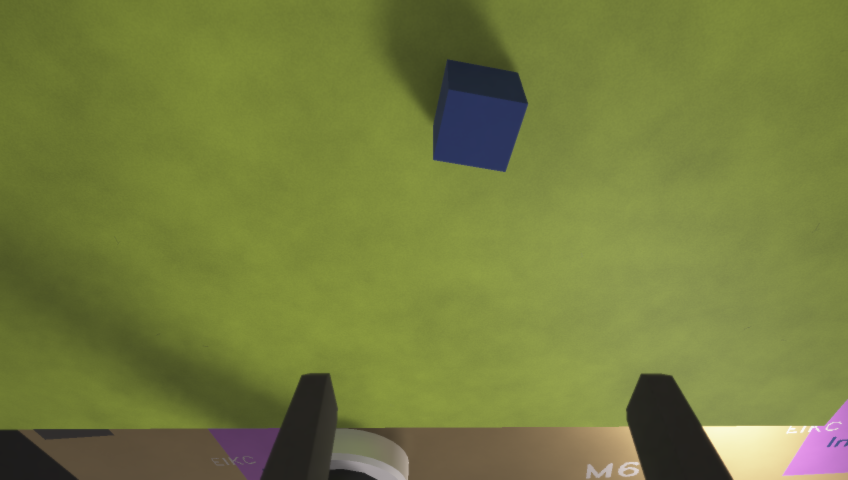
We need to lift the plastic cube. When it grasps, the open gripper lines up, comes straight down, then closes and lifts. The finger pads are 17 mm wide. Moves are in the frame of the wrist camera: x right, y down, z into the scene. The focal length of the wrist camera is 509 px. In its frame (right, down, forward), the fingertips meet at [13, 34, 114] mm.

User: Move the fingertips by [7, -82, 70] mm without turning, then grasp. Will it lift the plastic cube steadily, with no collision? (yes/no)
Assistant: yes

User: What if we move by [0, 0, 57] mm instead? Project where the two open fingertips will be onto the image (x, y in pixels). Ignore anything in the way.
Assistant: [363, 341] and [563, 341]

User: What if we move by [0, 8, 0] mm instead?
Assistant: [334, 425] and [633, 427]

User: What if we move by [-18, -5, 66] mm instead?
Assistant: [317, 322] and [505, 322]

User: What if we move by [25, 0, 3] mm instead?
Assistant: [444, 387] and [737, 388]
